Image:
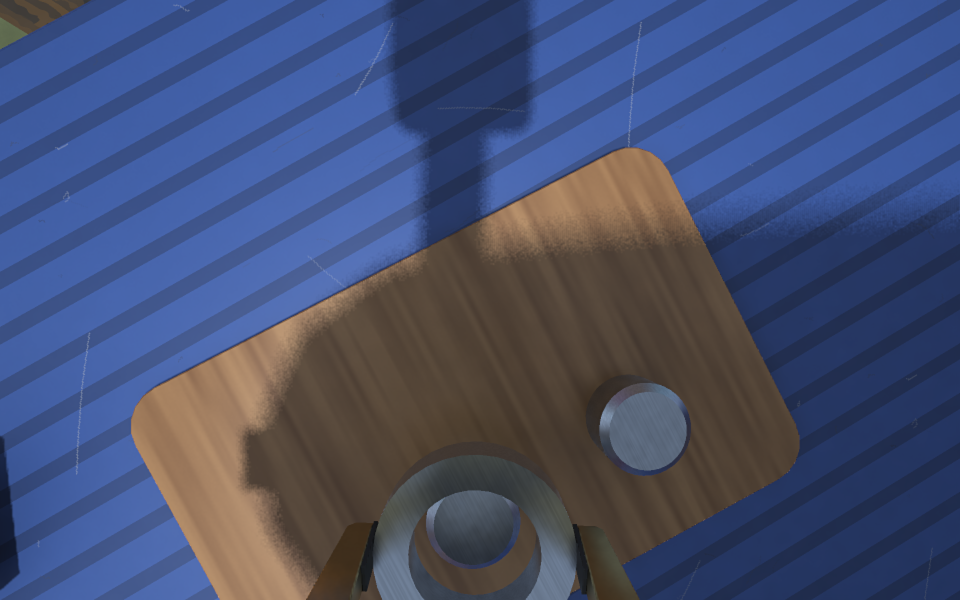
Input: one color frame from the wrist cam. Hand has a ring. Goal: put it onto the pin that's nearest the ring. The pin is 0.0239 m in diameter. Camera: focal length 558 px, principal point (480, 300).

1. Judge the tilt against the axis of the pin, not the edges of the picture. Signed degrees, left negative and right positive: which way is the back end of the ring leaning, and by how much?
-3°
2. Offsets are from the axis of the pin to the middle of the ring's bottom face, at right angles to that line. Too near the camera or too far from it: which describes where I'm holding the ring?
Too near the camera.
